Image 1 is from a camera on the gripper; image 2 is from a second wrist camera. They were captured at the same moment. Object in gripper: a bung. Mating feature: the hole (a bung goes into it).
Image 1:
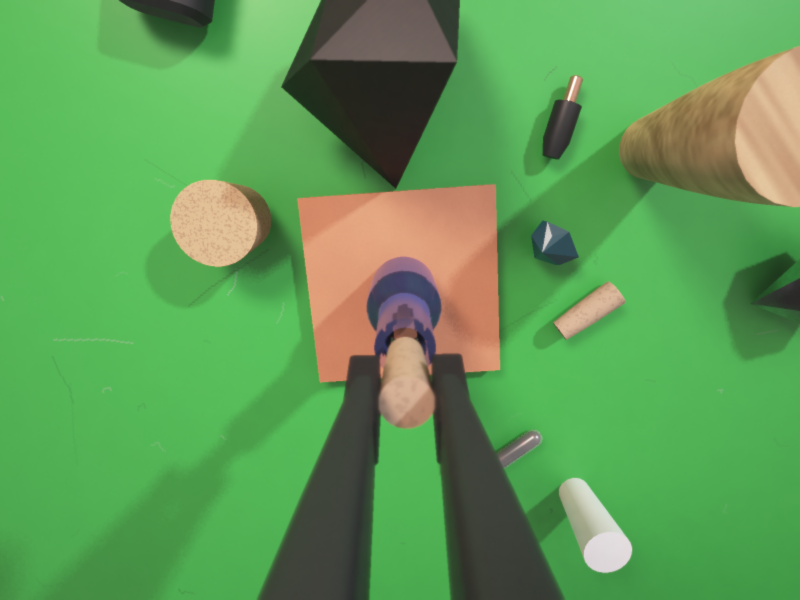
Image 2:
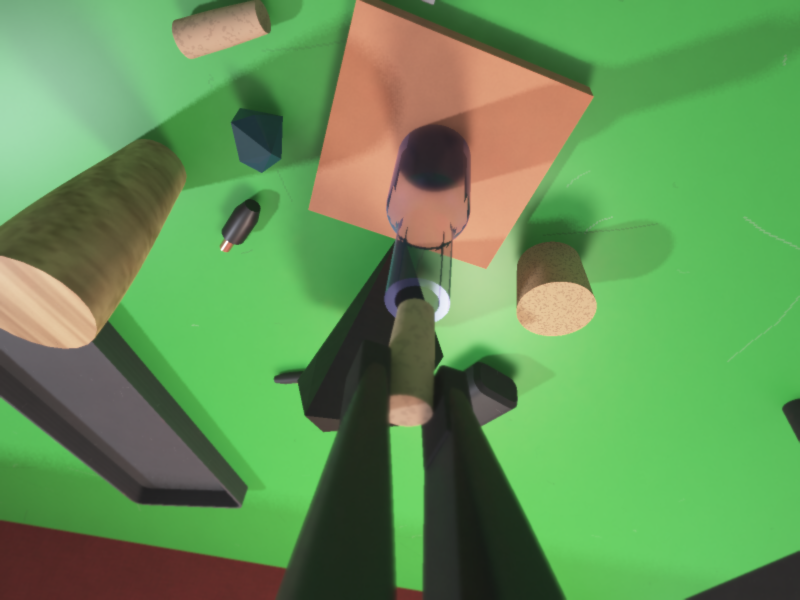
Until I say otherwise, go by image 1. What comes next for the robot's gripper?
It's lined up and straight, so guide it straight in.
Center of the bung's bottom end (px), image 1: [405, 353]
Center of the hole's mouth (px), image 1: [405, 348]
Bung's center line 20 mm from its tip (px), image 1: [406, 383]
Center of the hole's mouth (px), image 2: [417, 302]
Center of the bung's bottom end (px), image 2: [416, 312]
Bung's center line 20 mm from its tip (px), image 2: [409, 372]
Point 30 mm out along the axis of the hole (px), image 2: [406, 394]
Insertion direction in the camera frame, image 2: [0.10, -0.70, 0.71]
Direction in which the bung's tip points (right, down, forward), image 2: [0.10, -0.70, 0.71]
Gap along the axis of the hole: 4.0 mm
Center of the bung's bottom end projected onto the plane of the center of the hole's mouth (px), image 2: [417, 301]
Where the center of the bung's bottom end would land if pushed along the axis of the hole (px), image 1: [405, 349]
